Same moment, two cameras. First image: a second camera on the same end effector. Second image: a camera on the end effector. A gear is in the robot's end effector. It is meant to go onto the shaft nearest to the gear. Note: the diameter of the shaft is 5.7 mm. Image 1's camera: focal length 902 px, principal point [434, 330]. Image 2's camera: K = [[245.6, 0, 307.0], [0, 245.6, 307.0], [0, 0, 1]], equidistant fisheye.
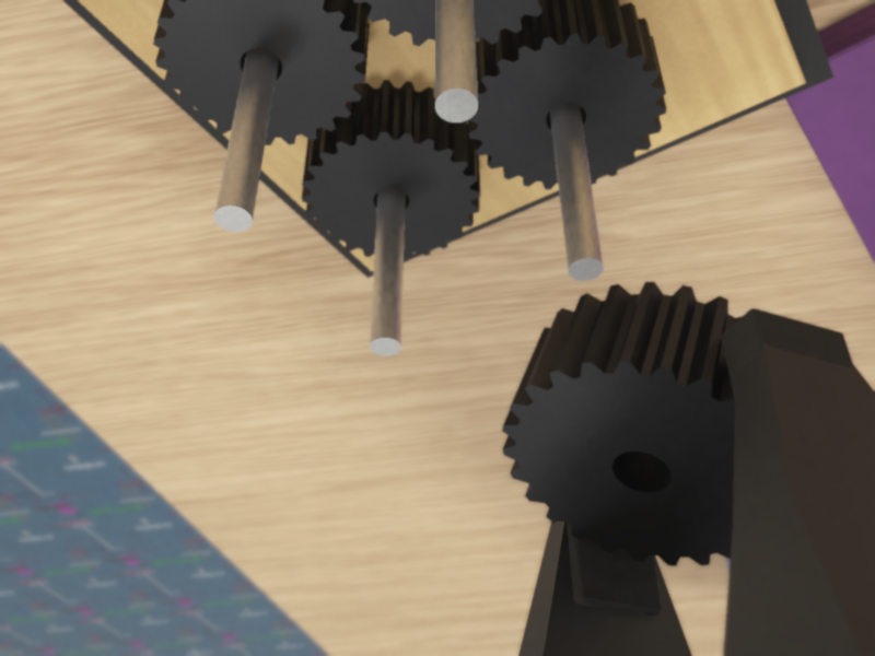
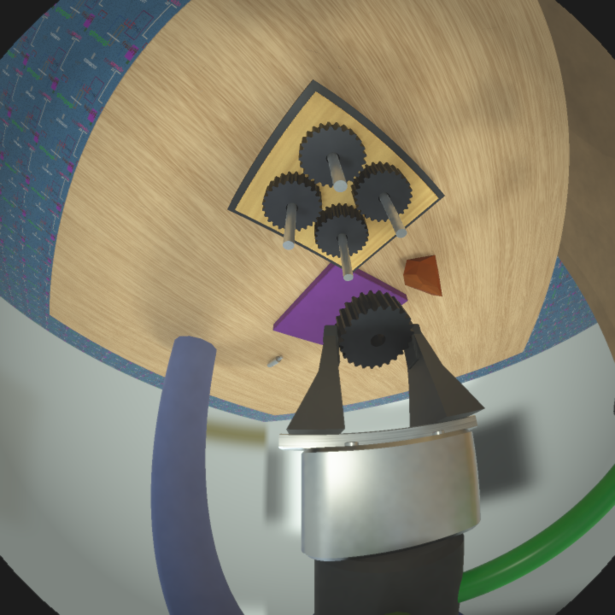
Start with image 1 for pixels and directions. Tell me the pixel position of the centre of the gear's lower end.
[662, 389]
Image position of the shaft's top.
[585, 269]
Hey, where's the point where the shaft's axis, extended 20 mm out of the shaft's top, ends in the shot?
[599, 373]
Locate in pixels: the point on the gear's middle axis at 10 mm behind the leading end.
[649, 441]
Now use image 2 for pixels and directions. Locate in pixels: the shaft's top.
[348, 277]
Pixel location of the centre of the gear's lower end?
[369, 322]
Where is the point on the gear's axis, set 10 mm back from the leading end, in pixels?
[375, 333]
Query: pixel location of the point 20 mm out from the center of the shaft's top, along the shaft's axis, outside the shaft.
[352, 306]
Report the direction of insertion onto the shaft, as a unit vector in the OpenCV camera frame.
[0.00, -0.80, 0.59]
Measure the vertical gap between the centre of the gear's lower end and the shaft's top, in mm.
27.3
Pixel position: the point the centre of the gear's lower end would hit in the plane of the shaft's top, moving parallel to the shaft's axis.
[362, 282]
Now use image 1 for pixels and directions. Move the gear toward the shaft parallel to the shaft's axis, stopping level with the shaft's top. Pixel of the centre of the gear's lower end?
[636, 241]
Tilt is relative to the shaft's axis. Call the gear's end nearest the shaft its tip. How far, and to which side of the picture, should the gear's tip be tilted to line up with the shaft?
17° to the left
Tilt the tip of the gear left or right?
Left
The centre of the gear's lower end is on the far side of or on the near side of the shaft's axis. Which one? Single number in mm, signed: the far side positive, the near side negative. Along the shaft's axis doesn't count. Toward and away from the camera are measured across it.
-4.8
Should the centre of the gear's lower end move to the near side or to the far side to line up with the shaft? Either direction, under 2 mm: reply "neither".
Far side
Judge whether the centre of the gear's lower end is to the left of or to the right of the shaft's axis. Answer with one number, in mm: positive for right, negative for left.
8.4
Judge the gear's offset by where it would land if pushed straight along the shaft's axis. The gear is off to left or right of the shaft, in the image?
Right
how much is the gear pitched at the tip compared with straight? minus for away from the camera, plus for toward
-16°
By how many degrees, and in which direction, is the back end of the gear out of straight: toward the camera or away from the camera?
16°, toward the camera
